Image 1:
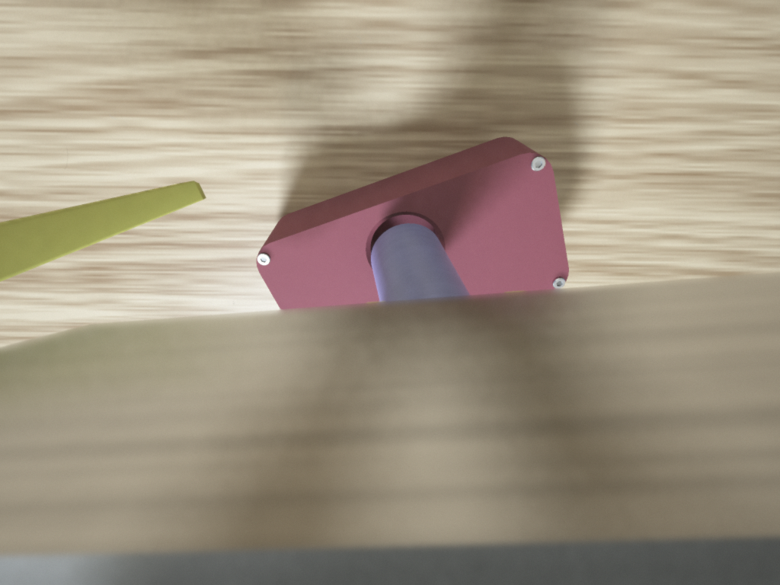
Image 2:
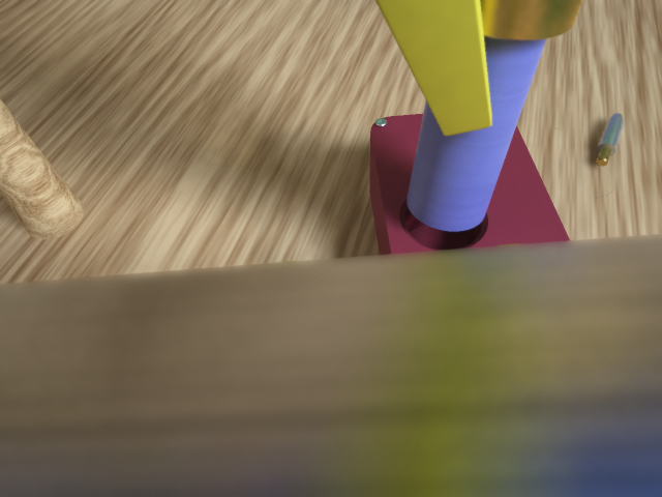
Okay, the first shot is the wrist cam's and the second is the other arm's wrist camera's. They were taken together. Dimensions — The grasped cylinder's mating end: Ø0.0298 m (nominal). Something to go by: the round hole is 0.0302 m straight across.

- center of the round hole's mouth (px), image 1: [405, 249]
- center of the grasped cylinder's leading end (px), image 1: [406, 256]
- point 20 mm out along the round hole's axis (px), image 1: [407, 270]
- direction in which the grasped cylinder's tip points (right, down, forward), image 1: [-0.15, -0.53, 0.83]
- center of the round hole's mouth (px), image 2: [443, 217]
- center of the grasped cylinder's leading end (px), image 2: [445, 204]
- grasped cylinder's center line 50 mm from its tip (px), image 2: [479, 80]
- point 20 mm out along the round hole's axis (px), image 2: [450, 180]
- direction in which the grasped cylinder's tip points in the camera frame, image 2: [-0.04, 0.70, 0.71]
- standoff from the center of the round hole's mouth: 7.0 mm
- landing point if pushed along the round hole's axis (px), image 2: [443, 216]
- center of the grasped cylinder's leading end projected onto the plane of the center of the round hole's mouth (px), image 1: [405, 250]
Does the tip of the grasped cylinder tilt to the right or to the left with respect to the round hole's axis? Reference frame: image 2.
left
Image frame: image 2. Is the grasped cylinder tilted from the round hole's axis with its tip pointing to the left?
yes
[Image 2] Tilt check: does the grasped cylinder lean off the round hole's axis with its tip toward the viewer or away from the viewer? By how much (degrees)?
toward, 8°
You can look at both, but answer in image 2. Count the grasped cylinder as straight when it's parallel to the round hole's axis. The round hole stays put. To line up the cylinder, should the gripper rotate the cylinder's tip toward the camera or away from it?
Rotate the tip 8° away from the camera.
